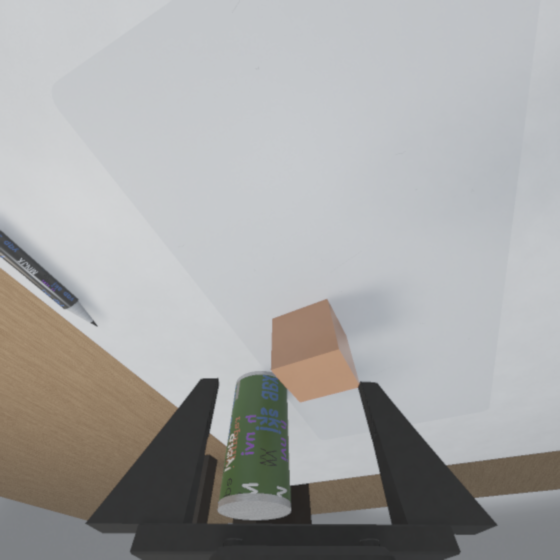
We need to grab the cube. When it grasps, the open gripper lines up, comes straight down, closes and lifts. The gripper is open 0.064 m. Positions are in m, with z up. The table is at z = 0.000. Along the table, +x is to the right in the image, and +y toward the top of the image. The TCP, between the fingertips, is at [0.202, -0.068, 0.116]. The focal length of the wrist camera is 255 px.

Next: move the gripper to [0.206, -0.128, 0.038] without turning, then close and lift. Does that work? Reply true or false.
false
